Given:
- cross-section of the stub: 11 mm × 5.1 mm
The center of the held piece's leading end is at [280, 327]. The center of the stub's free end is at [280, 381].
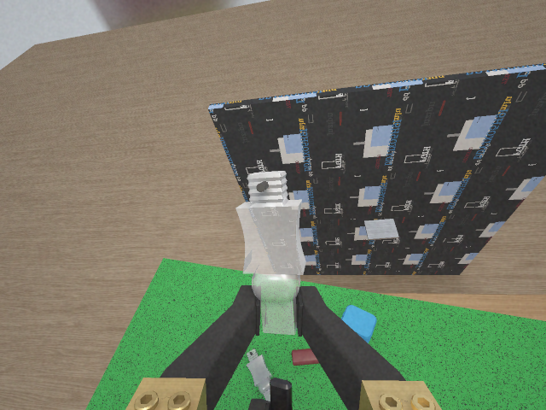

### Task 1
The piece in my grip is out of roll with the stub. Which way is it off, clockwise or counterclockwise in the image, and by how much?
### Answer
Counterclockwise, by 7°.

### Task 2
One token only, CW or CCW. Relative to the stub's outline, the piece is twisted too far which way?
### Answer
CCW

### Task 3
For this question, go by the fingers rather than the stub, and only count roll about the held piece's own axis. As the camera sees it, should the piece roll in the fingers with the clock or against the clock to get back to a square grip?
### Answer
against the clock

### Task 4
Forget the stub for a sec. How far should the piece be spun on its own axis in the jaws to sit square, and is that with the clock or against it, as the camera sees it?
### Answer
13 degrees against the clock

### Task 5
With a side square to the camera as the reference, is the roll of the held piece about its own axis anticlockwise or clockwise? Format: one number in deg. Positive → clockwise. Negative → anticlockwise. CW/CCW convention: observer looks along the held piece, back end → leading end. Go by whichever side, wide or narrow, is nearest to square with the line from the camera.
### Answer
14

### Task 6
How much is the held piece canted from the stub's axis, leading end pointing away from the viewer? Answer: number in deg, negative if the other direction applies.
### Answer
0

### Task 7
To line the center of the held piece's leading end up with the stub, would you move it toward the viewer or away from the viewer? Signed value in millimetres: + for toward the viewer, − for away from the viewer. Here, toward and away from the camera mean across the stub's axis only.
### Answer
2.0

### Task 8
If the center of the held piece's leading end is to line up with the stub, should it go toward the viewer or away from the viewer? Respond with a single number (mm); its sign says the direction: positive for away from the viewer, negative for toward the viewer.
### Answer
-2.0

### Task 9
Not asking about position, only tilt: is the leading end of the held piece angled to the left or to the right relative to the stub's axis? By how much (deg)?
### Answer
3° right

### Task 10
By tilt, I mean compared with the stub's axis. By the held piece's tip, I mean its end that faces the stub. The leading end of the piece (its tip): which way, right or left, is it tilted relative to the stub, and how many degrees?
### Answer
Right, 3°

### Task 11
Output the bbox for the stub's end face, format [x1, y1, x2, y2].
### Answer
[272, 377, 289, 384]

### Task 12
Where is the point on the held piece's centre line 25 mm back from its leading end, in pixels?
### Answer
[276, 278]

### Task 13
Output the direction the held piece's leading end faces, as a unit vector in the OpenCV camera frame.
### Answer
[0.08, 0.98, 0.20]

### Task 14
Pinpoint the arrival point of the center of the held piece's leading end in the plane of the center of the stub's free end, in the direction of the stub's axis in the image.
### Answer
[282, 377]
